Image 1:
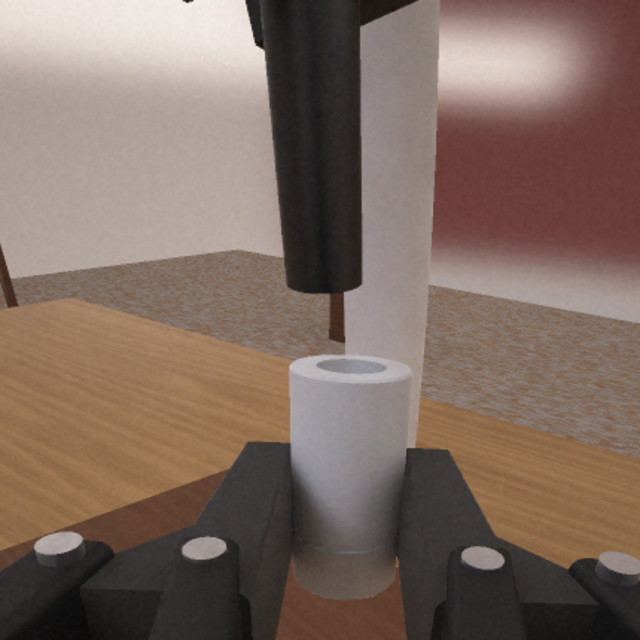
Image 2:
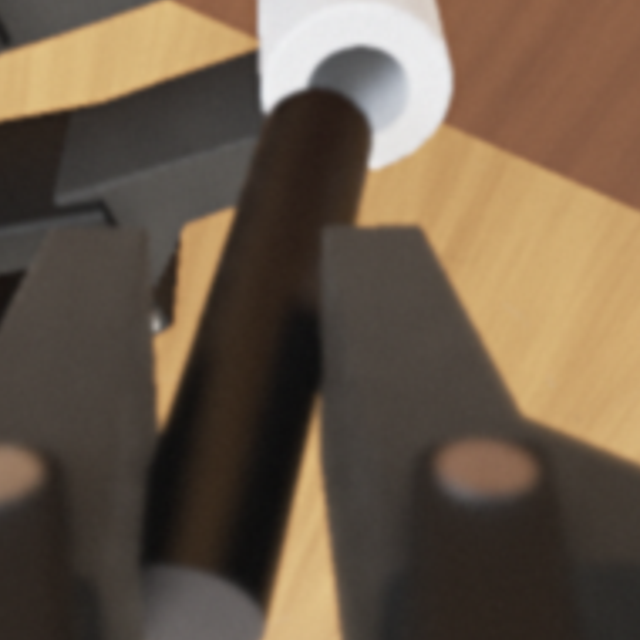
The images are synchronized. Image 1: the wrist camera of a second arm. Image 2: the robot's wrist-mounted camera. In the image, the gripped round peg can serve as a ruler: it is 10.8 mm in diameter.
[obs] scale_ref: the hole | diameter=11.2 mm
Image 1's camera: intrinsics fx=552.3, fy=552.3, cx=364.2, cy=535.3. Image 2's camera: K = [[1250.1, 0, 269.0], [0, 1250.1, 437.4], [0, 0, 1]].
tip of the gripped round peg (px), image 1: x=324, y=282
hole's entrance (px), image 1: x=351, y=366
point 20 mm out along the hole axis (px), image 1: x=356, y=220
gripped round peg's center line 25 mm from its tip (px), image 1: x=312, y=46
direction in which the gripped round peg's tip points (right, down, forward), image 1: [0.01, 0.76, 0.64]
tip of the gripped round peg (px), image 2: x=318, y=136
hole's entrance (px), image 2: x=357, y=93
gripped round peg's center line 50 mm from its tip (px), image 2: x=203, y=551
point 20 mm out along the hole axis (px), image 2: x=373, y=210
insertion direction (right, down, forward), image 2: [-0.03, -0.73, 0.68]
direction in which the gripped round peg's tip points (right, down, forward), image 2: [0.18, -0.73, 0.66]
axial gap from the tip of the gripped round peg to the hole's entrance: 12 mm
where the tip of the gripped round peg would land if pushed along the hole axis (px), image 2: x=312, y=69
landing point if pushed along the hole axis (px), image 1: x=323, y=369

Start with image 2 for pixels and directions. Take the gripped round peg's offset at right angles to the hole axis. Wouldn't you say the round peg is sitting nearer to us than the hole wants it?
Yes

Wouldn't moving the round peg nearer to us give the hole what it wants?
No

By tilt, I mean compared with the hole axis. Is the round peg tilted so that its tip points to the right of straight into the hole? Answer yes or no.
yes

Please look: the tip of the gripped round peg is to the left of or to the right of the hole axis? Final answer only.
left

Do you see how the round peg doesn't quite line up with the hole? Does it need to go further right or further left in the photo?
It needs to go further right.
